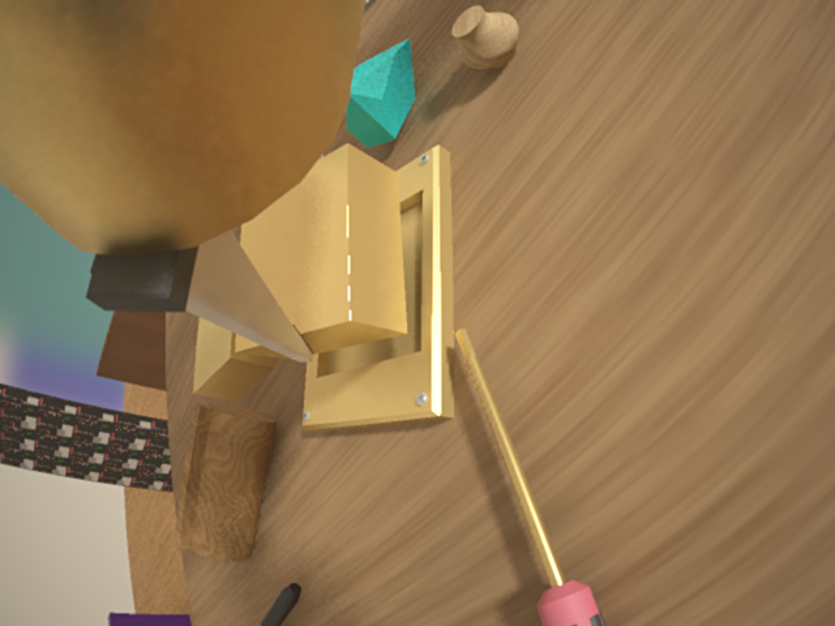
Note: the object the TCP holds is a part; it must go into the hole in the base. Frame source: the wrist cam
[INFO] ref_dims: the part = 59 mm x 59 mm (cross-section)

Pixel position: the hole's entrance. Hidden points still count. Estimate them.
(365, 288)

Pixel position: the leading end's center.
(340, 270)

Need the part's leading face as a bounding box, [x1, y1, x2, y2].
[290, 173, 407, 359]

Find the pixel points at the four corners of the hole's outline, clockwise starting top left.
(328, 245), (423, 189), (421, 351), (316, 378)

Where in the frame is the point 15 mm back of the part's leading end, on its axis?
(310, 260)

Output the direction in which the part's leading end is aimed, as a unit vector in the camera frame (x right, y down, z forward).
[0.59, 0.17, 0.79]

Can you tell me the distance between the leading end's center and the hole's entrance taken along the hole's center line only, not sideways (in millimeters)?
12.9

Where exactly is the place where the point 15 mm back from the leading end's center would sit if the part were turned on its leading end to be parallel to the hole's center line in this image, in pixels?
(306, 257)

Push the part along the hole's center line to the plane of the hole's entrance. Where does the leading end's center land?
(367, 280)

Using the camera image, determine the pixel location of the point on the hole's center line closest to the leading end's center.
(338, 278)

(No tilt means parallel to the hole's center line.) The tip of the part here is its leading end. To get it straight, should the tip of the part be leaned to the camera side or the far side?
Lean it 12° to the camera side.

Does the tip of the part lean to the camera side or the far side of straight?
It leans to the far side, by 12°.

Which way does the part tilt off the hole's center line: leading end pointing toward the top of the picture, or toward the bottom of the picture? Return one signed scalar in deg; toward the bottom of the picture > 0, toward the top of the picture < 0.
-2

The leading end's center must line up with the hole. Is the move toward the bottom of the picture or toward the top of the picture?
down

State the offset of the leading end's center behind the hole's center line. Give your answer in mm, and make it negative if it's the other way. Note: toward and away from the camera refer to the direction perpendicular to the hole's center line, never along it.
1.0

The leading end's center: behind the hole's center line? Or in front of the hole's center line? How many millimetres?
1.0 mm behind

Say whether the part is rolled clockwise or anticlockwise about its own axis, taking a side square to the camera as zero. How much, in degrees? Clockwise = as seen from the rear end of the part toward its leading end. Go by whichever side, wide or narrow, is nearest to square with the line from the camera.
28° anticlockwise

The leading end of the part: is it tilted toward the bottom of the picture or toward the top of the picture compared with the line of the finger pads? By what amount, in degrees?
7° up
